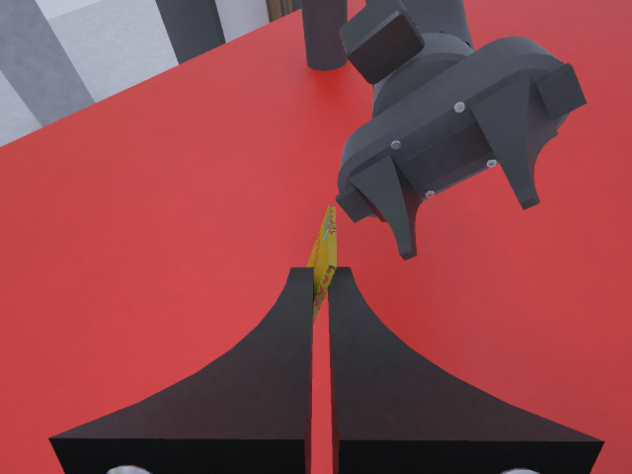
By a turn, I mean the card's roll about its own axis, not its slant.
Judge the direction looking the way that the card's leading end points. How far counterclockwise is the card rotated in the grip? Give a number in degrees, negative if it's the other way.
-17.7
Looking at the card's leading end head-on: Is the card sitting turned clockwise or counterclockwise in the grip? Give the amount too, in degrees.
17.7 deg counterclockwise
